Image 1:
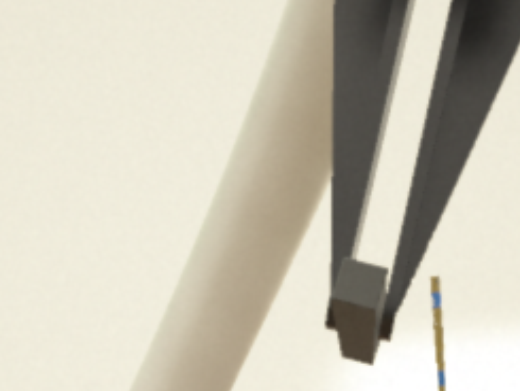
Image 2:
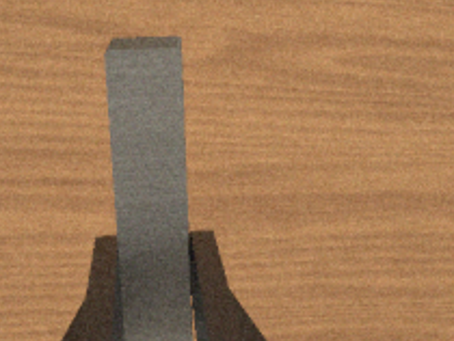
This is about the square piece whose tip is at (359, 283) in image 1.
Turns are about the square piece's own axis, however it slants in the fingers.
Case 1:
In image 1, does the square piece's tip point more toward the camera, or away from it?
toward
